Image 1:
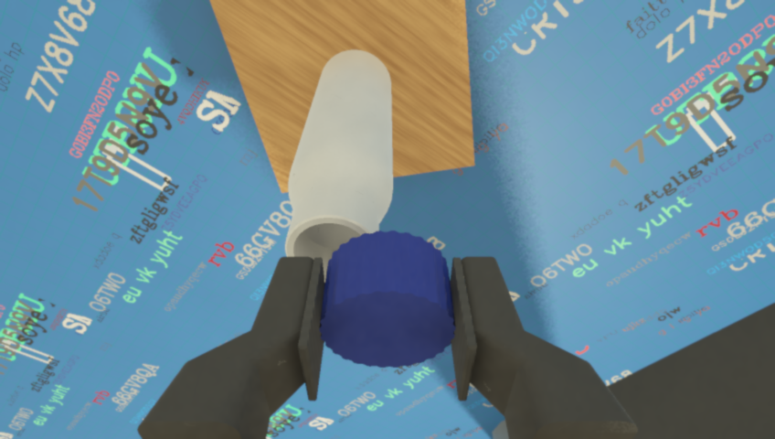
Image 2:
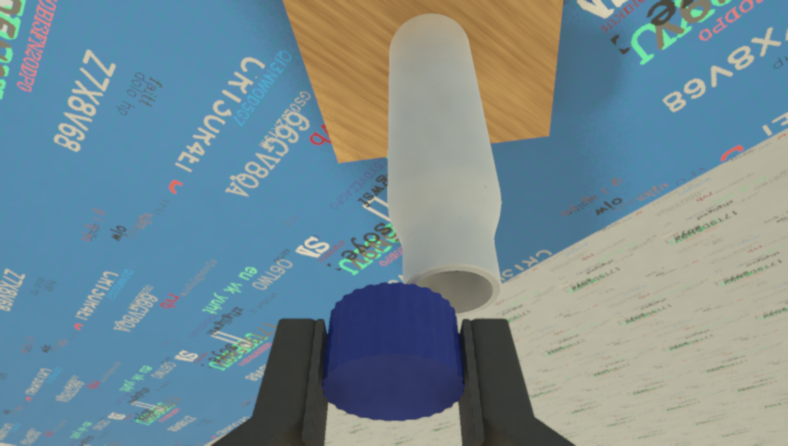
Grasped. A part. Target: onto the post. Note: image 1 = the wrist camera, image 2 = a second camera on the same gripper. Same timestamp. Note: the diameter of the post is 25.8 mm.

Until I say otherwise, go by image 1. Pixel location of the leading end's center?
(387, 273)

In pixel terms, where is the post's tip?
(331, 253)

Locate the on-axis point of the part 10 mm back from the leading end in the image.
(387, 304)

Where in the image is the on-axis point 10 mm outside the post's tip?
(327, 278)

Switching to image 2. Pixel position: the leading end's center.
(393, 322)

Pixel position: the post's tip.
(452, 293)

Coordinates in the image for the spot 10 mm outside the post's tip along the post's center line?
(455, 328)

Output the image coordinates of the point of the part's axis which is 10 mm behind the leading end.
(393, 358)

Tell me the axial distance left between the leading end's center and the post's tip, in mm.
8

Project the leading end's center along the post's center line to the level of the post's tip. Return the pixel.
(393, 294)

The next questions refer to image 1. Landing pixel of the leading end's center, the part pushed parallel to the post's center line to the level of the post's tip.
(387, 252)

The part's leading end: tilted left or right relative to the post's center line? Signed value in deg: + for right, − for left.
0

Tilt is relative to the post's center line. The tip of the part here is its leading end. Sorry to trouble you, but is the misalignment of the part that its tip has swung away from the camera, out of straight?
No

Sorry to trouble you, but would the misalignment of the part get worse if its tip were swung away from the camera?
No

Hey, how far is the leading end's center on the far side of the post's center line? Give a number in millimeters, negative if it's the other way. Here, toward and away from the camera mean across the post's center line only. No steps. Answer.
-2

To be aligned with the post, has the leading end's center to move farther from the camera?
yes

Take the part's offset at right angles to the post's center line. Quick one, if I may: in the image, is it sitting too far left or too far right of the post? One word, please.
right

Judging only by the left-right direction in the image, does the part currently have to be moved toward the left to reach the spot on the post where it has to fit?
Yes

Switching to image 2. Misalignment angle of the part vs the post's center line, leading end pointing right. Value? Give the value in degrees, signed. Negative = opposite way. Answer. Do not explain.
-1
